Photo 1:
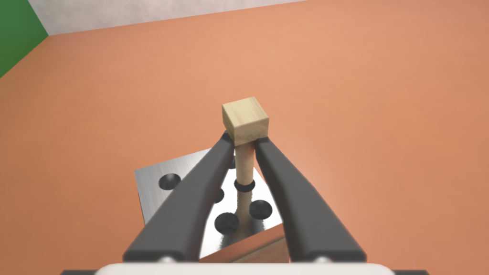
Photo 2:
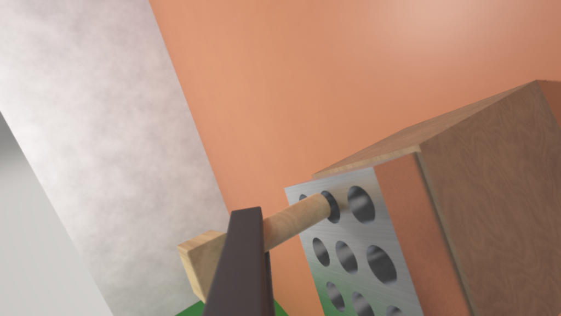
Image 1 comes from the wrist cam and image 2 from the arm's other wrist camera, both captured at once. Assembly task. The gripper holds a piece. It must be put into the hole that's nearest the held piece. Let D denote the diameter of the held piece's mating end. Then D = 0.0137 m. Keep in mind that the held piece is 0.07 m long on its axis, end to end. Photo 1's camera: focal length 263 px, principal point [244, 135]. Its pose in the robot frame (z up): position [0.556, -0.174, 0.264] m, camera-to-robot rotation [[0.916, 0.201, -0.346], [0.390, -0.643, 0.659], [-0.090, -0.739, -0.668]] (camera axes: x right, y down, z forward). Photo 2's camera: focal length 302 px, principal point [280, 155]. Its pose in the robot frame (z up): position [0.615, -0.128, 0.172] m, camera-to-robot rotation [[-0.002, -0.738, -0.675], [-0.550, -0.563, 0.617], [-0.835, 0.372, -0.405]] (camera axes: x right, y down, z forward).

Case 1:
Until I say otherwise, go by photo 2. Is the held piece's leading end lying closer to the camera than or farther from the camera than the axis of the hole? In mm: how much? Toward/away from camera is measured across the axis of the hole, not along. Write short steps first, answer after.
Photo 2: tip at [321, 205], hole at [329, 207]
Photo 1: tip at [244, 177], hole at [244, 183]
Let g be the gap along the axis, d the offset away from photo 2's camera, and s the offset downward in photo 2
s ≈ -2.3 mm
In photo 2 it looks 3.5 mm out along the axis: 0.87 g + 0.48 d = 3.5
In photo 1 it looks -0.1 mm across the axis (right is positive): -0.58 d - 0.81 s = -0.1
Solving: g = 2.2 mm, d = 3.4 mm
Final answer: 3.4 mm farther
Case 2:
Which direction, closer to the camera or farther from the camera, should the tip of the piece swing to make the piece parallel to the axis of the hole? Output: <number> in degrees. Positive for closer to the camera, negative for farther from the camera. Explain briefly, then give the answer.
If it were straight, the piece would be seen about 62° from end-on
It's seen about 57° from end-on
Its back end leans 62 - 57 = 5° closer to the camera, so its tip points farther from the camera
Final answer: 5
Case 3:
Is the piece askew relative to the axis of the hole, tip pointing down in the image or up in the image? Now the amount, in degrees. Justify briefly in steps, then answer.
Tip at [321, 205]
50 mm back along its center line: [235, 250]
If it were straight, that would be at [228, 240]
The difference has a component of 11.4 px down in the image
At about 2.34 px/mm, that's 11.4 / 2.34 = 4.9 mm
Its back end leans asin(4.9 / 50) = 6° that way, so its tip points up in the image
Final answer: 6° up
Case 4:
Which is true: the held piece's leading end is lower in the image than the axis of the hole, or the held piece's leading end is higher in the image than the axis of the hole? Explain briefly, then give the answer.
Tip at [321, 205], hole at [329, 207]
Gap along the axis ≈ 2.2 mm
Pushed straight in, it lands at [324, 204]
Its miss has a component of 4.6 px up in the image
Scale that way ≈ 2.0 px/mm
Offset = 4.6 / 2.0 = 2.3 mm
Final answer: Higher
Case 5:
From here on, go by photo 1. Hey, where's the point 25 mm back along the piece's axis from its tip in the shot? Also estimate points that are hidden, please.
[244, 157]
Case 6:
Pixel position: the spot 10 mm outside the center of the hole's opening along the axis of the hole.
[245, 174]
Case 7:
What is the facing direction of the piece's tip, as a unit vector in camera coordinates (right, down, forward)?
[0.00, 0.69, 0.73]
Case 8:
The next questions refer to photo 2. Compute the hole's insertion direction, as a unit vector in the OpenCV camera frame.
[0.88, -0.25, 0.40]
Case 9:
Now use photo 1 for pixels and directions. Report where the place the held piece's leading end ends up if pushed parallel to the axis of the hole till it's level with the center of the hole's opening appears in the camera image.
[244, 179]
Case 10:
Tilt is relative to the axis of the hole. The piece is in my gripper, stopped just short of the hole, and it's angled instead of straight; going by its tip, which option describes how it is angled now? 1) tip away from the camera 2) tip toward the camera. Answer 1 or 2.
1
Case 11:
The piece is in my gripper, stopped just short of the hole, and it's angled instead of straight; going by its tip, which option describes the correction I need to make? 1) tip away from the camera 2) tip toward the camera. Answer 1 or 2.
2
